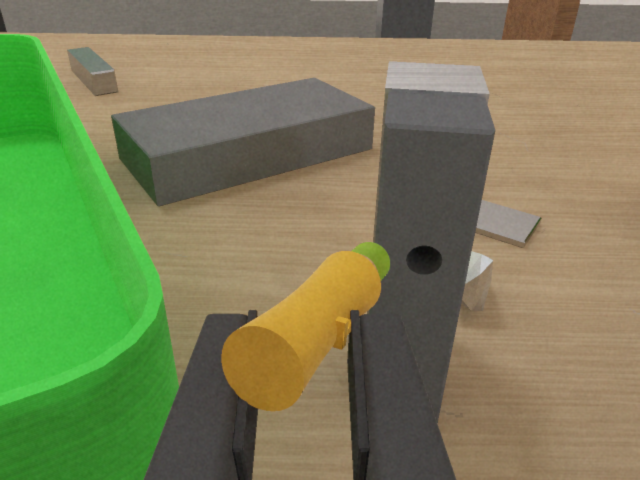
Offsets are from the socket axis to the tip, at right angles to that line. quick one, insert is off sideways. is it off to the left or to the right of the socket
to the left
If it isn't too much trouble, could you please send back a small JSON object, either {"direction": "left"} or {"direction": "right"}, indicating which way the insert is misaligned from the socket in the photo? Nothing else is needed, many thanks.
{"direction": "left"}
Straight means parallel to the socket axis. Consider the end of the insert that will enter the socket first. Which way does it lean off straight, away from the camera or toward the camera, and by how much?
Away from the camera, 16.2°
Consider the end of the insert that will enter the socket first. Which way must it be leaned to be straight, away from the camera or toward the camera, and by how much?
Toward the camera, 16.2°
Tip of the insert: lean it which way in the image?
Left
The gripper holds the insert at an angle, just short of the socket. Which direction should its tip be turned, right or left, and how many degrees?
Left, 14.0 degrees
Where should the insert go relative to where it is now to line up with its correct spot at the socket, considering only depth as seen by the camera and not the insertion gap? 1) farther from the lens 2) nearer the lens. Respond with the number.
1
